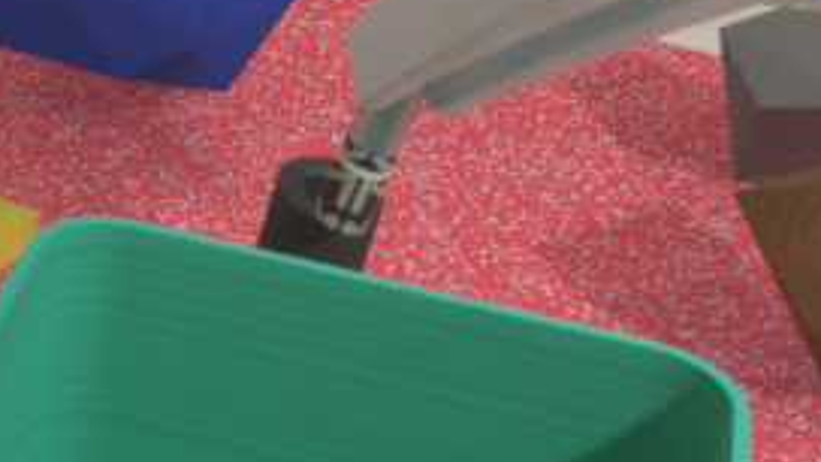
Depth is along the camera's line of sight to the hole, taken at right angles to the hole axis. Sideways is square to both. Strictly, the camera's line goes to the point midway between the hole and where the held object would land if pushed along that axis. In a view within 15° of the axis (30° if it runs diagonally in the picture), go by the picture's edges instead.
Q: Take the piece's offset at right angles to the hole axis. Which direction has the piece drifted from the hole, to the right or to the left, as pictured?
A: It has drifted to the right.
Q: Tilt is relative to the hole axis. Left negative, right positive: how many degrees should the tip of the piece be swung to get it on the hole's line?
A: 5.2°
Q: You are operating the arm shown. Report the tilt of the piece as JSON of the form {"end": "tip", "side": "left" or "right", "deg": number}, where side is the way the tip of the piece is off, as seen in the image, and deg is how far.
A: {"end": "tip", "side": "left", "deg": 5.2}
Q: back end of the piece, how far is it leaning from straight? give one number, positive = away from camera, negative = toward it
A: +3.8°
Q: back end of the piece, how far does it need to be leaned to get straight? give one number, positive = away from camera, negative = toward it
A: -3.8°
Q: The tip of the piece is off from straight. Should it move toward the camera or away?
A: away
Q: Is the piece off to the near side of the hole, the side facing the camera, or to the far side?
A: near
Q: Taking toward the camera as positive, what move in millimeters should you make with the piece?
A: -16.9 mm
